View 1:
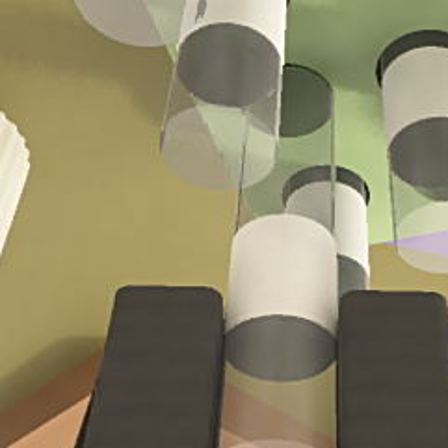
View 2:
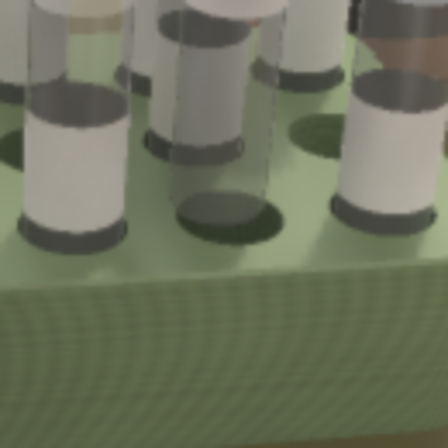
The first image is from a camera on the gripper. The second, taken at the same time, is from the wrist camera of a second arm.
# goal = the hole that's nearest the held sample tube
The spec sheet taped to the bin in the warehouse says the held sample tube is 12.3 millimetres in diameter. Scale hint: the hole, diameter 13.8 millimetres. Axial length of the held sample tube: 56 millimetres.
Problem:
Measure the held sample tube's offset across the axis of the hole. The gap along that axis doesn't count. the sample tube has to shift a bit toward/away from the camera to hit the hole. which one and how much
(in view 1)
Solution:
away, 1.9 mm
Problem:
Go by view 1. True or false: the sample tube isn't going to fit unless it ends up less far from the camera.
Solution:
False
